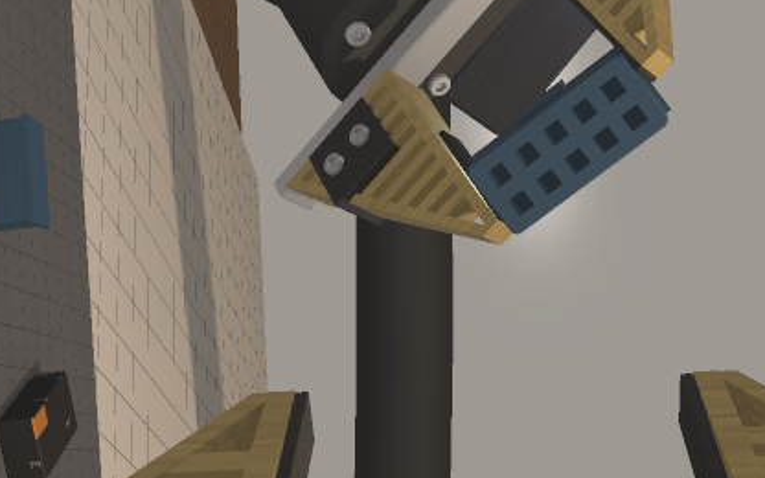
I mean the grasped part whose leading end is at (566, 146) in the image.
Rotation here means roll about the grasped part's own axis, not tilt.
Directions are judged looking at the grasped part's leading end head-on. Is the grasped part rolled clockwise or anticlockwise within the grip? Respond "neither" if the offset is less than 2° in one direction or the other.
clockwise
